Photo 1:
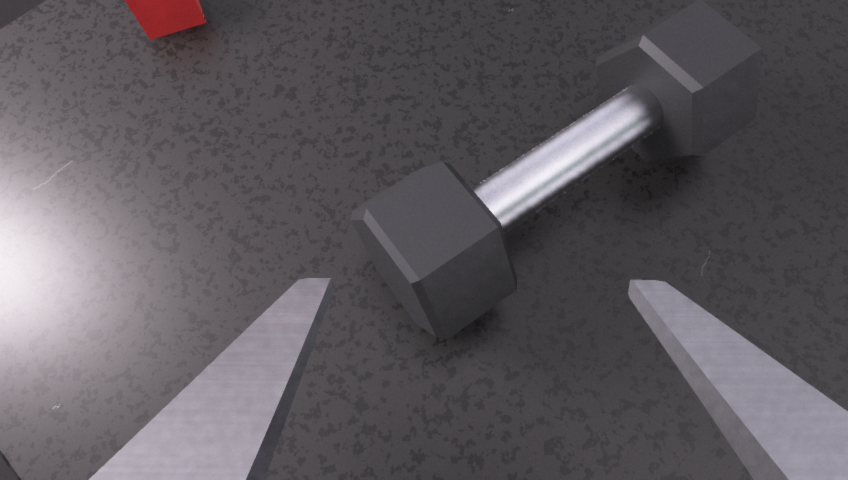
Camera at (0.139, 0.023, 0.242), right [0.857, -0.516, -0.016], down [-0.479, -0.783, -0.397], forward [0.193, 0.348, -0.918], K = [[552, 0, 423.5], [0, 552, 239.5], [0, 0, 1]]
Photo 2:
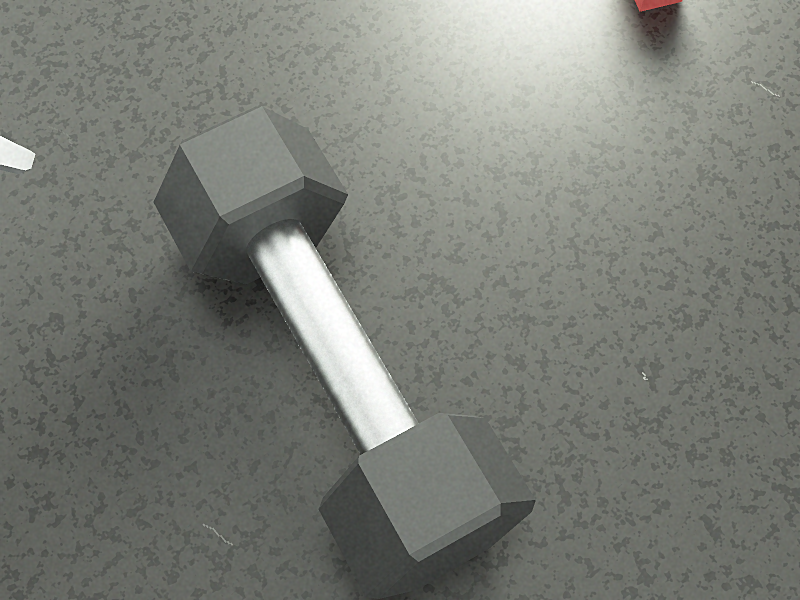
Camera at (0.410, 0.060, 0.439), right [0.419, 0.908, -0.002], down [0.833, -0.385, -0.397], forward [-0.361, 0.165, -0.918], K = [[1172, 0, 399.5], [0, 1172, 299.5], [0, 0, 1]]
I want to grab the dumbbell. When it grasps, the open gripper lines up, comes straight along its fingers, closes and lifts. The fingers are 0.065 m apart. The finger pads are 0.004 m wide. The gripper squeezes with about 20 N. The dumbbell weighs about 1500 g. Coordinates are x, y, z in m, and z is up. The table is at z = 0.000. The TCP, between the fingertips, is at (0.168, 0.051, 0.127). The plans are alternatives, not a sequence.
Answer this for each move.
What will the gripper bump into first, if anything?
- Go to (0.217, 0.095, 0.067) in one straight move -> Nothing
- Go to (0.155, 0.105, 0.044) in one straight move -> The dumbbell
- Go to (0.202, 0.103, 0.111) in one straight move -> Nothing
